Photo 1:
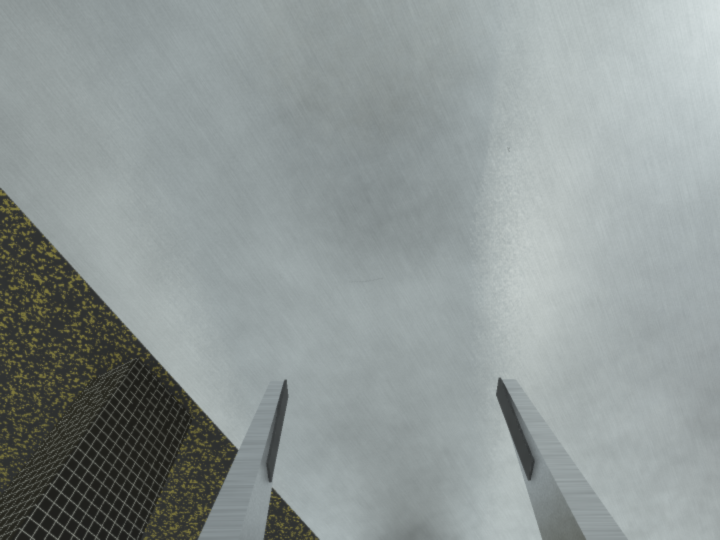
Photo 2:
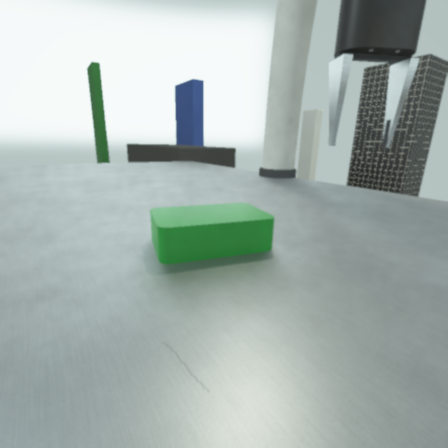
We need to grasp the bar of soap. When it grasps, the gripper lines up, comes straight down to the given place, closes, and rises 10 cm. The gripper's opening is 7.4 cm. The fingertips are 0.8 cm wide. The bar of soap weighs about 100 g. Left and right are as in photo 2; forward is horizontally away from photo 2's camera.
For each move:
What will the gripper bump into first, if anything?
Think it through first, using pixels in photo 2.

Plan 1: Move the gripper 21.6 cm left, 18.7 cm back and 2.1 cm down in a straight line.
Path of the gripper's tip: (358, 146) to (189, 172)
Height above the table: 7.7 cm to 5.6 cm
Nothing is in the way.
Answer: Nothing
